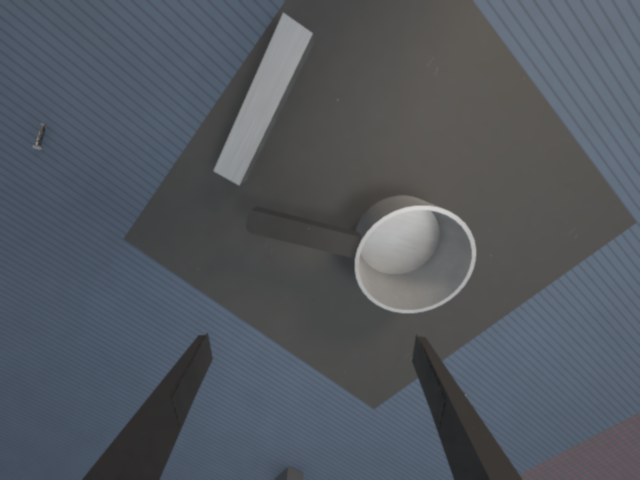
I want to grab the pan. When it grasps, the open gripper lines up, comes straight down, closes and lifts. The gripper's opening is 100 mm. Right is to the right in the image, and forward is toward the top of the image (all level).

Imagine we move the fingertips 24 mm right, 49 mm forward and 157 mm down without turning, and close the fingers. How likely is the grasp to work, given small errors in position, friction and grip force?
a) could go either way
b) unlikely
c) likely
b

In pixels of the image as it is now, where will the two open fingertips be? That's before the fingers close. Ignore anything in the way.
[290, 184] and [397, 184]
